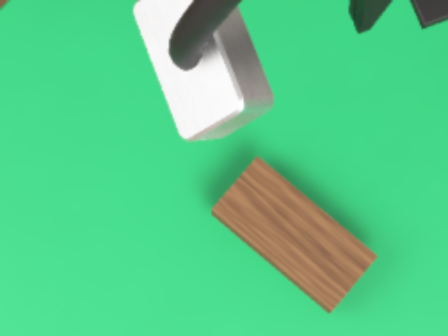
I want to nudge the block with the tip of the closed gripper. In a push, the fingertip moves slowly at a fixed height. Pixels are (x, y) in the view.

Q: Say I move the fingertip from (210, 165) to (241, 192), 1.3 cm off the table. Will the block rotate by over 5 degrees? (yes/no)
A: no
